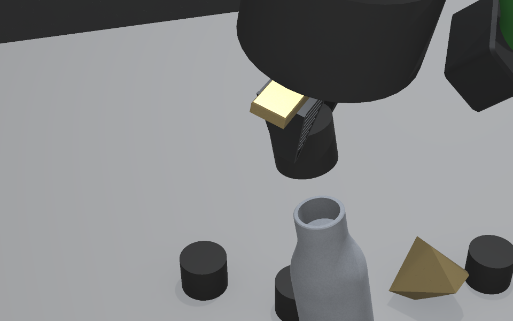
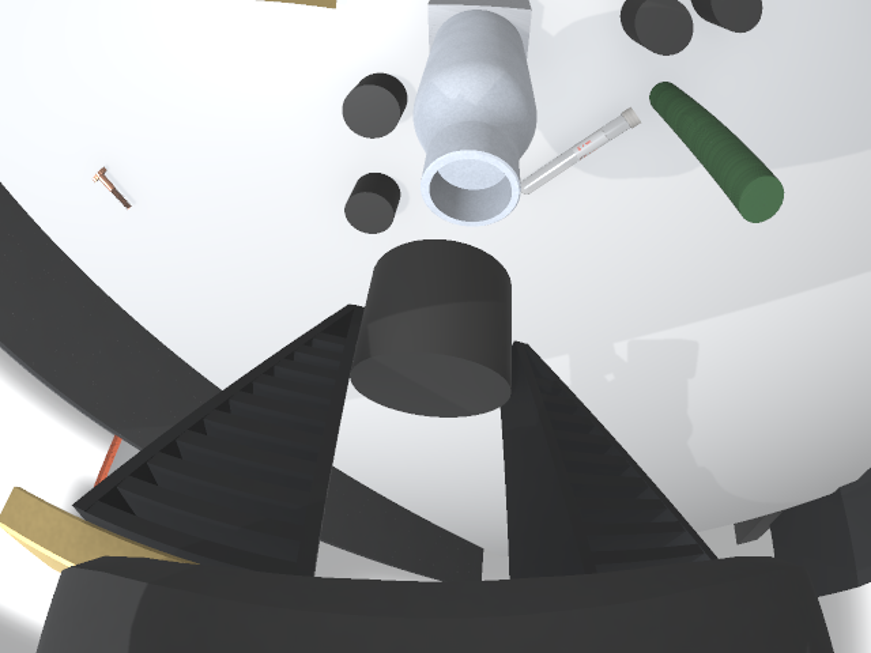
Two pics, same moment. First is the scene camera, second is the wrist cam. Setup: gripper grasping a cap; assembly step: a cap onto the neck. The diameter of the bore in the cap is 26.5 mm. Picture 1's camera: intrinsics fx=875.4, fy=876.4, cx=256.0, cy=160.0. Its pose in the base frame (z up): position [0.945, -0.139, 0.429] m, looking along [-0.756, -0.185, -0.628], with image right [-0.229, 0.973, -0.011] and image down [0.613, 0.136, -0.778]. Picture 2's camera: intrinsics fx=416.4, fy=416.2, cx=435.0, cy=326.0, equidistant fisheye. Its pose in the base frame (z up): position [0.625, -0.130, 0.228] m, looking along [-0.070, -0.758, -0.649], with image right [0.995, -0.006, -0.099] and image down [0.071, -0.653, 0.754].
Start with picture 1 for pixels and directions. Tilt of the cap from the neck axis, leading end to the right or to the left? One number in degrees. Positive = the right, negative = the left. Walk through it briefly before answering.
Leading end at (306, 160)
10 mm back along its center line: (304, 143)
If it were straight, that would be at (304, 143)
The difference has a component of 0.0 px to the right
At about 2.1 px/mm, that's 0.0 / 2.1 = 0.0 mm
Its back end leans asin(0.0 / 10) = 0° that way
Answer: 0

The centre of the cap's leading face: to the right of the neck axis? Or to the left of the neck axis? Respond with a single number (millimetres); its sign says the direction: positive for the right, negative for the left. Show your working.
Leading end at (306, 160), neck at (318, 211)
Gap along the axis ≈ 28.6 mm
Pushed straight on, it lands at (314, 204)
Its miss has a component of 3.4 px to the left
Scale that way ≈ 2.0 px/mm
Offset = 3.4 / 2.0 = 1.7 mm
Answer: -1.7

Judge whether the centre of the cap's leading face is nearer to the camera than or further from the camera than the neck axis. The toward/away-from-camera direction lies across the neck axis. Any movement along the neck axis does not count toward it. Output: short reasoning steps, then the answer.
Picture 1: leading end at (306, 160), neck at (318, 211)
Picture 2: leading end at (441, 286), neck at (470, 192)
Let g be the gap along the axis, d the offset away from picture 1's camera, and s the offset to the right in picture 1
s ≈ -1.7 mm
In picture 1 it looks 25.5 mm out along the axis: 0.76 g + 0.65 d = 25.5
In picture 2 it looks -4.9 mm across the axis (right is positive): -0.96 d - 0.29 s = -4.9
Solving: g = 28.7 mm, d = 5.6 mm
Answer: Further
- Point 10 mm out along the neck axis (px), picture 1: (316, 196)
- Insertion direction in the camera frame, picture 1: [0.17, 0.79, 0.59]
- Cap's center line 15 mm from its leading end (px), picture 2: (434, 346)
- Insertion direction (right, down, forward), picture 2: [0.10, -0.85, 0.52]
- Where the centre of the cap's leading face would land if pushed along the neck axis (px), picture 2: (451, 200)
